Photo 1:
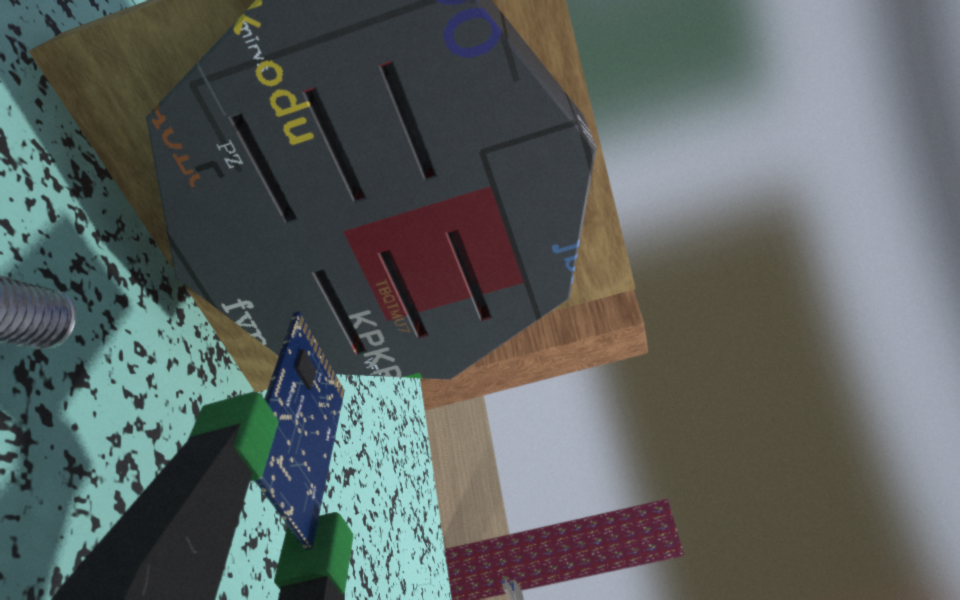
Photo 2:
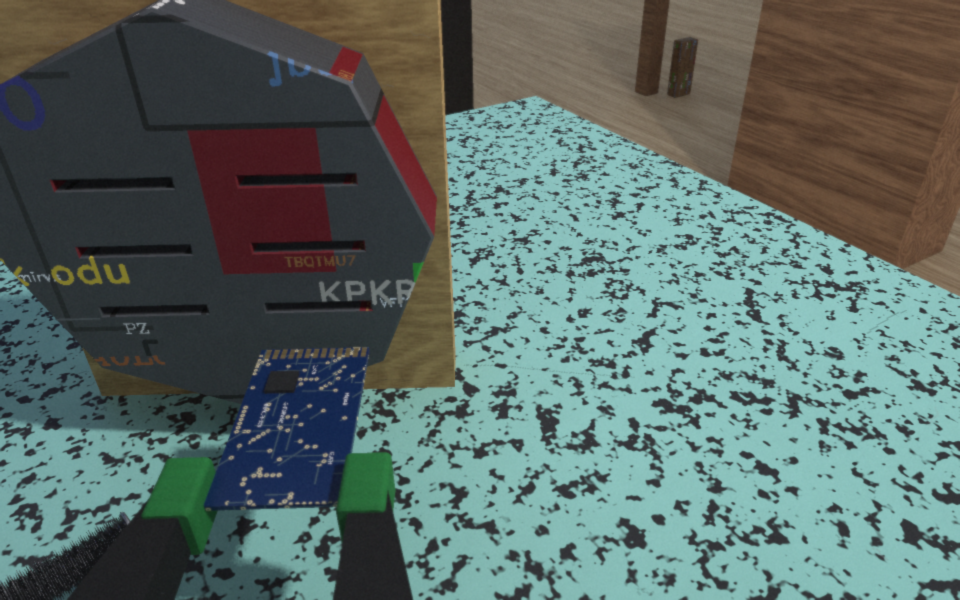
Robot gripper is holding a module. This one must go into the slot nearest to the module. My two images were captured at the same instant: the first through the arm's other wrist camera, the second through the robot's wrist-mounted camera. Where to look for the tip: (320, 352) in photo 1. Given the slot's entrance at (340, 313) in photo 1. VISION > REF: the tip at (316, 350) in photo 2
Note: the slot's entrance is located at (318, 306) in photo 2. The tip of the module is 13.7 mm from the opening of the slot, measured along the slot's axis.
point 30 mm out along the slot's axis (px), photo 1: (322, 387)
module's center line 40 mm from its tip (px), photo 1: (288, 471)
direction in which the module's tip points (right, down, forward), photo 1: [-0.02, -0.56, 0.83]
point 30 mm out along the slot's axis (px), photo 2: (296, 380)
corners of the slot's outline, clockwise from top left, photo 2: (264, 303), (370, 301), (371, 309), (266, 312)
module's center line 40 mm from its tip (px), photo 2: (283, 469)
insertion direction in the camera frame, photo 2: [-0.02, -0.56, 0.83]
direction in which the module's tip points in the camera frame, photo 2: [-0.02, -0.56, 0.83]
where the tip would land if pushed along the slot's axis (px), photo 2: (324, 319)
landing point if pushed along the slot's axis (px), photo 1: (328, 321)
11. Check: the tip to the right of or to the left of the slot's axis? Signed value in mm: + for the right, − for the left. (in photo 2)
+3
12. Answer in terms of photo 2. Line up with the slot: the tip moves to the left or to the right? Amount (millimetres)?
left, 3 mm
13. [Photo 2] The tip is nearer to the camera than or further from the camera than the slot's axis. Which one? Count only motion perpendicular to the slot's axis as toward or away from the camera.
further
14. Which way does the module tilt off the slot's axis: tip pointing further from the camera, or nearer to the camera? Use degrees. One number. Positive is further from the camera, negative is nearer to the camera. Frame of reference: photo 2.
0
